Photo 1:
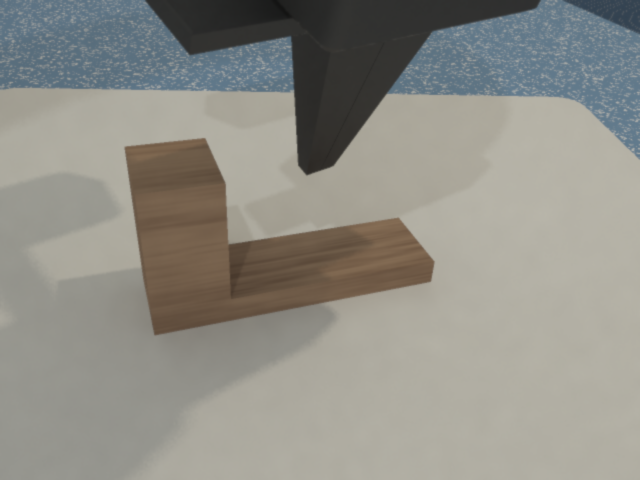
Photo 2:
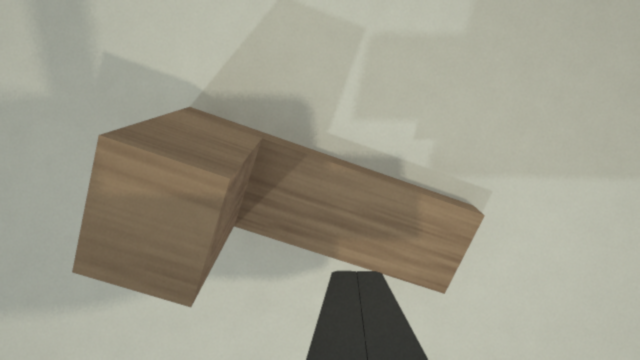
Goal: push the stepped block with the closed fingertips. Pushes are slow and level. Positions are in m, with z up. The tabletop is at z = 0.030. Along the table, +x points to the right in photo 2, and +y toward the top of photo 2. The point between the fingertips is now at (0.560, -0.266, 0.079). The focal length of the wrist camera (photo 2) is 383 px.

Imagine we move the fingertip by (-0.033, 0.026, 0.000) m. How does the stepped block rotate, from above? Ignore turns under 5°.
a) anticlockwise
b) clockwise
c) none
a

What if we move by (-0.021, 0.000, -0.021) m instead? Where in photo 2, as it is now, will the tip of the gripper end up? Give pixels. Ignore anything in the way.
(278, 240)

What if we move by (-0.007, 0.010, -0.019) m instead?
(327, 212)

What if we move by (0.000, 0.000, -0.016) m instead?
(350, 247)

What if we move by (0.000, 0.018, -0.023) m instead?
(350, 178)
